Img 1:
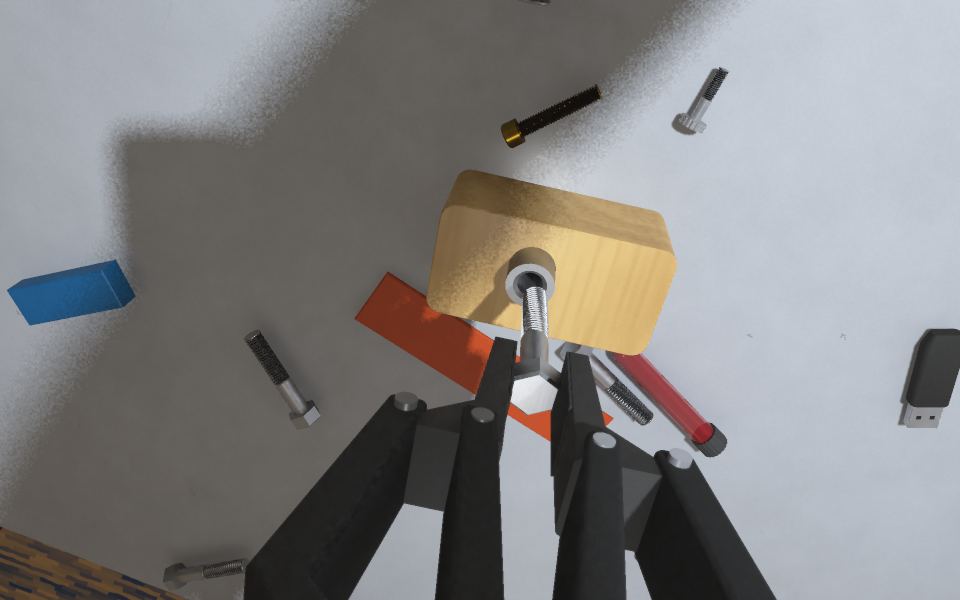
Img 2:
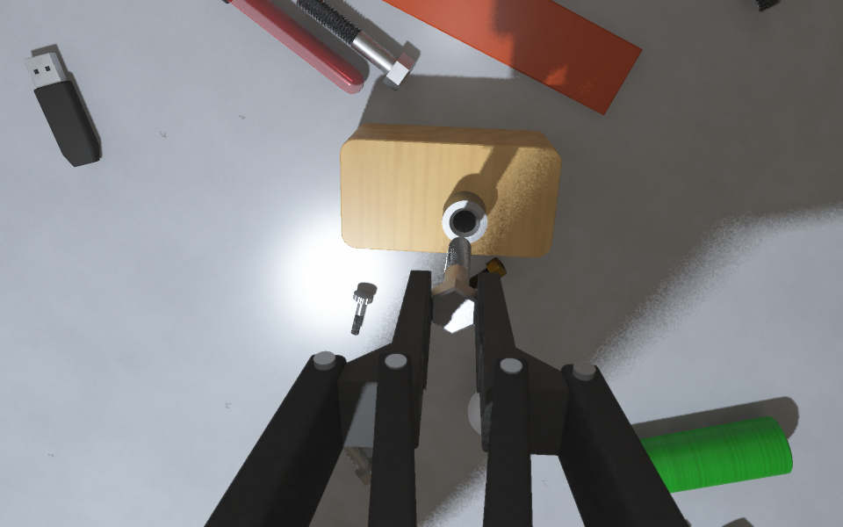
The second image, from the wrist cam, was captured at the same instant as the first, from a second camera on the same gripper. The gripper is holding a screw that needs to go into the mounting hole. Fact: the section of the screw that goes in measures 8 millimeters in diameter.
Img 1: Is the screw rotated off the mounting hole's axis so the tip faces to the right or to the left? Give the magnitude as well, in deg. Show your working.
Tip at (535, 296)
50 mm back along its center line: (533, 393)
If it were straight, that would be at (525, 392)
The difference has a component of 7.7 px to the right
At about 4.02 px/mm, that's 7.7 / 4.02 = 1.9 mm
Its rear end leans asin(1.9 / 50) = 2° that way, so its tip points to the left
Answer: left, 2°

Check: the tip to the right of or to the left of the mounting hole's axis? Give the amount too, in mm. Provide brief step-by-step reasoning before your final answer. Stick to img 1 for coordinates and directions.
Tip at (535, 296), mounting hole at (529, 286)
Gap along the axis ≈ 14.5 mm
Pushed straight in, it lands at (537, 276)
Its miss has a component of 6.3 px to the right
Scale that way ≈ 3.02 px/mm
Offset = 6.3 / 3.02 = 2.1 mm
Answer: right, 2.1 mm

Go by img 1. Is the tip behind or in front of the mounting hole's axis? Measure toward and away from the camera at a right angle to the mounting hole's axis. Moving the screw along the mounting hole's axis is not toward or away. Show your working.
Img 1: tip at (535, 296), mounting hole at (529, 286)
Img 2: tip at (459, 247), mounting hole at (464, 222)
Let g be the gap along the axis, d the offset away from img 1's camera, and s the offset to the right in img 1
s ≈ 2.1 mm
In img 1 it looks 3.2 mm out along the axis: 0.47 g + 0.88 d - 0.01 s = 3.2
In img 2 it looks 8.4 mm out along the axis: 0.31 g - 0.95 d + 0.04 s = 8.4
Solving: g = 14.4 mm, d = -4.0 mm
Answer: in front
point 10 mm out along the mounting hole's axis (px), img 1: (528, 300)
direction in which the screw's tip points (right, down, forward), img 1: [0.07, -0.49, 0.87]
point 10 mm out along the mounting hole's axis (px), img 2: (465, 231)
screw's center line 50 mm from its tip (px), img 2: (453, 310)
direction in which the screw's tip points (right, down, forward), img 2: [0.09, -0.38, 0.92]
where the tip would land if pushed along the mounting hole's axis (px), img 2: (459, 233)

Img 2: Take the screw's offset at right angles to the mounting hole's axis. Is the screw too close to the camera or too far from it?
Too far

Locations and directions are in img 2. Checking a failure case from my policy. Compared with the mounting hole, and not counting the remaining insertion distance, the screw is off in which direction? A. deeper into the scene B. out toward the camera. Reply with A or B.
A
